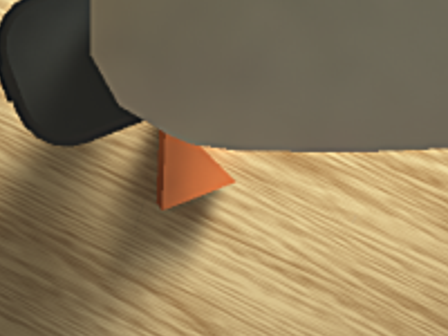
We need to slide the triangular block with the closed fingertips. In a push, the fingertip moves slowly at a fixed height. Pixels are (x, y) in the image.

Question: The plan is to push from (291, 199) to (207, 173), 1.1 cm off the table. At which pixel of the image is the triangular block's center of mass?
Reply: (184, 165)

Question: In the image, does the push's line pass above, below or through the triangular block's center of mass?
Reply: Through it

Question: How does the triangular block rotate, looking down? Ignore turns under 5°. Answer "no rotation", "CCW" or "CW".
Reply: no rotation
